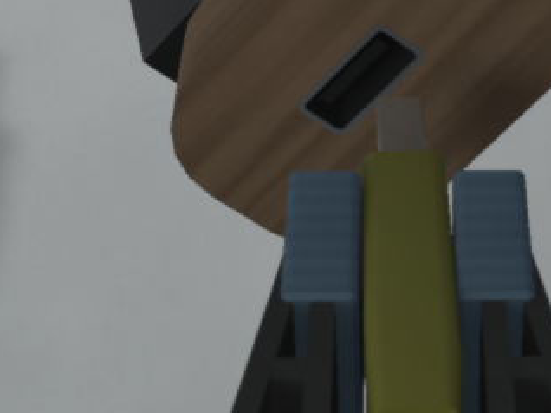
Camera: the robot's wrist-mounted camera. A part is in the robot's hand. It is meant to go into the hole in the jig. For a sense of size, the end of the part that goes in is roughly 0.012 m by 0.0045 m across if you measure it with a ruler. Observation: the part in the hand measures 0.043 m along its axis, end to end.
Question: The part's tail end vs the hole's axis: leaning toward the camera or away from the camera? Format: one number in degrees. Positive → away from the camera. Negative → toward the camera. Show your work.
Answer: Tip at (400, 147)
30 mm back along its center line: (410, 365)
If it were straight, that would be at (403, 381)
The difference has a component of 15.4 px toward the camera
At about 8.79 px/mm, that's 15.4 / 8.79 = 1.8 mm
Its tail end leans asin(1.8 / 30) = 3° that way, so its tip points away from the camera
Answer: -3
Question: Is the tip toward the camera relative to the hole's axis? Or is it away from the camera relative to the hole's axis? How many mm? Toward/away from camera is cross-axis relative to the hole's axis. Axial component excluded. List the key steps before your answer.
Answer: Tip at (400, 147), hole at (360, 81)
Gap along the axis ≈ 9.3 mm
Pushed straight in, it lands at (399, 87)
Its miss has a component of 6.8 px away from the camera
Scale that way ≈ 7.89 px/mm
Offset = 6.8 / 7.89 = 0.9 mm
Answer: 0.9 mm away
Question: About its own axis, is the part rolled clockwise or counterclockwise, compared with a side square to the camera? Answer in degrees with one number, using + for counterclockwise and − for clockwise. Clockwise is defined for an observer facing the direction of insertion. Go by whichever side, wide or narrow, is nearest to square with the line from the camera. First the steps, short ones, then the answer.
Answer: Across its tip, its midline runs from (377, 147) to (423, 146)
Square to the camera, that would run from (377, 148) to (423, 146)
So it's rolled about 2° clockwise
Answer: -2
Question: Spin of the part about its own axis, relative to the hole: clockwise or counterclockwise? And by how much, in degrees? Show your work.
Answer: Across its tip, its midline runs from (377, 147) to (423, 146)
Matched to the hole, that would run from (382, 135) to (417, 159)
So it's rolled about 40° counterclockwise
Answer: 40 deg counterclockwise
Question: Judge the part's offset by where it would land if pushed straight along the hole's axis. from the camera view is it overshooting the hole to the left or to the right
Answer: to the right
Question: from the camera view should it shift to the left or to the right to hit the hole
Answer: to the left
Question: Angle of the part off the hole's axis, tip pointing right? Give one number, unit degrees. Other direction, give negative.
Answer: -1
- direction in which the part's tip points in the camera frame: [-0.02, -0.42, 0.91]
